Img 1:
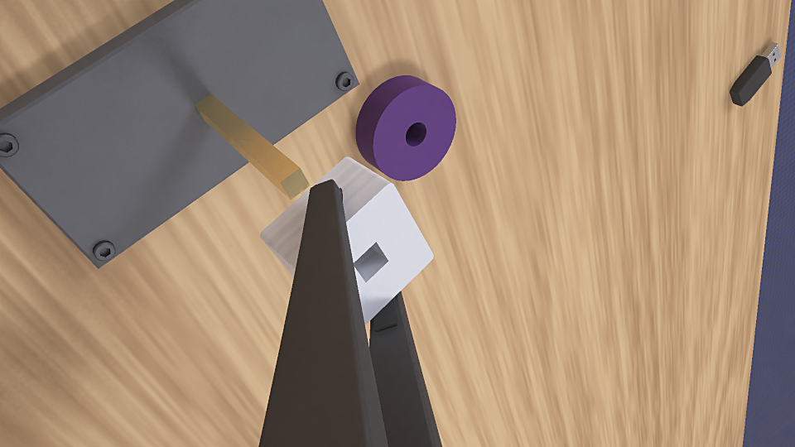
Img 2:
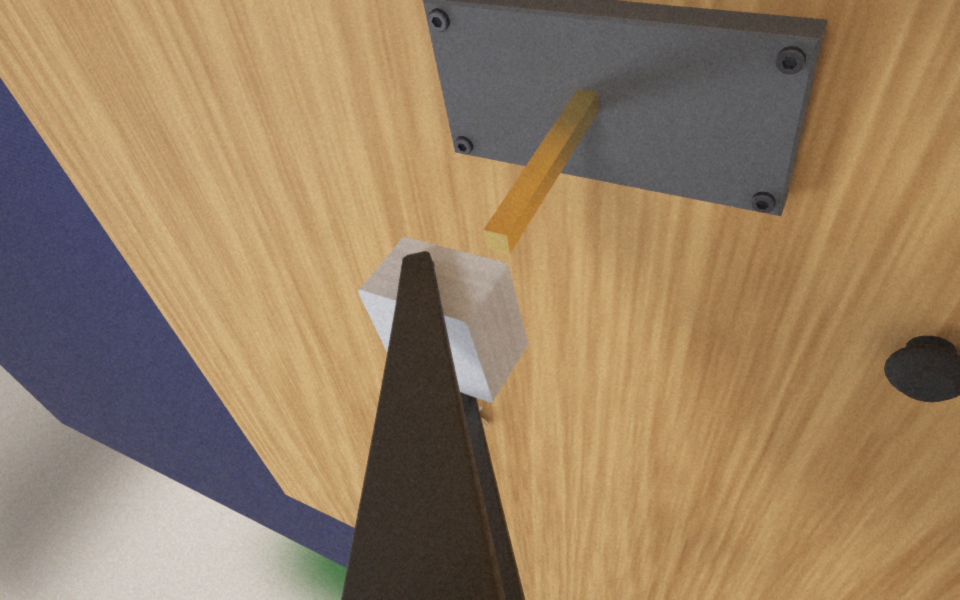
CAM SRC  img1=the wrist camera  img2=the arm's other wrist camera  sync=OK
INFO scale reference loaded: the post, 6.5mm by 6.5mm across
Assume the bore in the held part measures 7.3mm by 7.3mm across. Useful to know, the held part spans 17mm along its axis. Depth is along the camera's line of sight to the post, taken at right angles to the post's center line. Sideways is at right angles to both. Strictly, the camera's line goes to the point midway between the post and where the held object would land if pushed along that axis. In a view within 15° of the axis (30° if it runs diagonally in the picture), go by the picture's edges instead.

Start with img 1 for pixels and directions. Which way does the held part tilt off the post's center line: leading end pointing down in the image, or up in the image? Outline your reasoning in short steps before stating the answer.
Leading end at (330, 230)
10 mm back along its center line: (353, 248)
If it were straight, that would be at (351, 250)
The difference has a component of 2.3 px up in the image
At about 4.34 px/mm, that's 2.3 / 4.34 = 0.5 mm
Its tail end leans asin(0.5 / 10) = 3° that way, so its leading end points down in the image
Answer: Down
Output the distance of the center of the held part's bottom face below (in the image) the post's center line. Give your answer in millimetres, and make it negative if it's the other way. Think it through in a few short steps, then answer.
Leading end at (330, 230), post at (295, 184)
Gap along the axis ≈ 19.5 mm
Pushed straight on, it lands at (293, 197)
Its miss has a component of 11.4 px down in the image
Scale that way ≈ 3.86 px/mm
Offset = 11.4 / 3.86 = 3.0 mm
Answer: +3.0
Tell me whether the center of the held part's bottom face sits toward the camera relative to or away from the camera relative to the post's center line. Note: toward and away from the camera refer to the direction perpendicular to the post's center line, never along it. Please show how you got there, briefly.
Img 1: leading end at (330, 230), post at (295, 184)
Img 2: leading end at (466, 292), post at (496, 242)
Let g be the gap along the axis, d the offset away from img 1's camera, and s the offset downward in img 1
s ≈ 2.9 mm
In img 1 it looks 13.6 mm out along the axis: 0.6 g + 0.8 d - 0.01 s = 13.6
In img 2 it looks 13.2 mm out along the axis: 0.79 g - 0.44 d - 0.42 s = 13.2
Solving: g = 19.6 mm, d = 2.4 mm
Answer: Away
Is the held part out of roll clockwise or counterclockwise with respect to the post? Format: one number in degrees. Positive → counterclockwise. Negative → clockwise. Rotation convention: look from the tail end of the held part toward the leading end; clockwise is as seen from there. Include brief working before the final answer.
Across its leading end, its midline runs from (287, 270) to (371, 193)
Matched to the post, that would run from (285, 267) to (372, 195)
So it's rolled about 4° counterclockwise
Answer: +4
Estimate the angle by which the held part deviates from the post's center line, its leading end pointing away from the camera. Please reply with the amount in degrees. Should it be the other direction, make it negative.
-1
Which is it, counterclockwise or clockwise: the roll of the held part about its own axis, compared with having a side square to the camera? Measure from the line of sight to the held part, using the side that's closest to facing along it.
Clockwise
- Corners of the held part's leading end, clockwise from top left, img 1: (257, 234), (347, 153), (392, 228), (314, 302)
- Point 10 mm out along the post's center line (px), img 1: (313, 200)
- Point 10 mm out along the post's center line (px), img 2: (478, 270)
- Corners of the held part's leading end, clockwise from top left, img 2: (401, 235), (508, 262), (529, 346), (432, 316)
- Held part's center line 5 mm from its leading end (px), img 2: (455, 307)
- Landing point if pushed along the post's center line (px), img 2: (503, 235)
